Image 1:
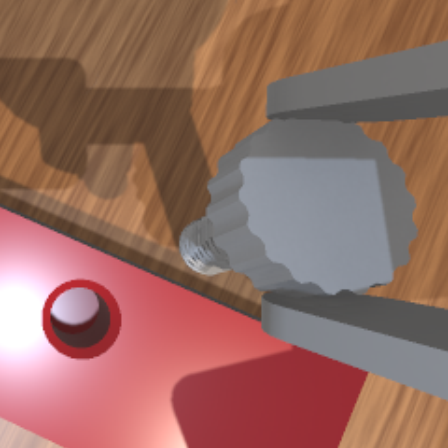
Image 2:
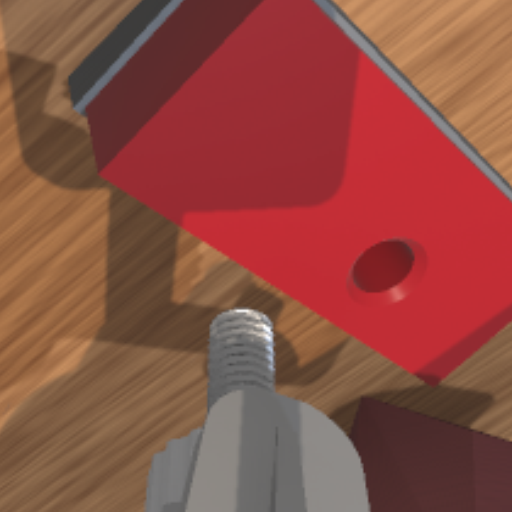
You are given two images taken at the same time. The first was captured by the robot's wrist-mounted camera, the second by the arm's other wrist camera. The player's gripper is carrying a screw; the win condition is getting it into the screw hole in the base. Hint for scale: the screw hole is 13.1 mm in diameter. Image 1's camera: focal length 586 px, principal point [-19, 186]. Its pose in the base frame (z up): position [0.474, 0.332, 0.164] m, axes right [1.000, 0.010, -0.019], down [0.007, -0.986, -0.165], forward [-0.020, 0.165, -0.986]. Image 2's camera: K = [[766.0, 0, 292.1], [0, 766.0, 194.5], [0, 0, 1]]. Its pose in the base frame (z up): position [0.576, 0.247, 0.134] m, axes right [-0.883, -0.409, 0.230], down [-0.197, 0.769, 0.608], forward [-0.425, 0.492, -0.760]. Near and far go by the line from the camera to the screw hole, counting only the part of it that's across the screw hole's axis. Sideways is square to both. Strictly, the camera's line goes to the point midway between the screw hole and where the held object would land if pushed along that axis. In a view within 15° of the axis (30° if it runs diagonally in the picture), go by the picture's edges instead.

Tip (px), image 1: [204, 247]
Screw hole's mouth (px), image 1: [81, 319]
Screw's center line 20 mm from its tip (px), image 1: [257, 226]
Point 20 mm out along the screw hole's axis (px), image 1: [93, 335]
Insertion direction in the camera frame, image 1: [0.06, 0.08, 1.00]
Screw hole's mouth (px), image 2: [387, 273]
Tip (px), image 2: [241, 327]
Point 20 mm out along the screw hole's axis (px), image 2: [433, 345]
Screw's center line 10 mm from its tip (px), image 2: [241, 372]
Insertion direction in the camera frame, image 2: [-0.30, -0.54, 0.78]
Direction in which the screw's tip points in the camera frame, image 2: [-0.05, -0.67, 0.74]
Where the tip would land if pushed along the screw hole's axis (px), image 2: [239, 320]
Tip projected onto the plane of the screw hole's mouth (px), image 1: [201, 247]
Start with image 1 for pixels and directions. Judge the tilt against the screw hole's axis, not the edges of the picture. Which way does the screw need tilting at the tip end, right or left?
Right
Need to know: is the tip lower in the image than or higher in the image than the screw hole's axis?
Higher
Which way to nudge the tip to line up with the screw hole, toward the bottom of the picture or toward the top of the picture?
Down
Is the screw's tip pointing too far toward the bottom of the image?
Yes
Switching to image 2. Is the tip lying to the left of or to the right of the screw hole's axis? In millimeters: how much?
Left, 29.4 mm
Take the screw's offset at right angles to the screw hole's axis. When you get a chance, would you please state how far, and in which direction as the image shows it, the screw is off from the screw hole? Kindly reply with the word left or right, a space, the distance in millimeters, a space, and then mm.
left 29.4 mm
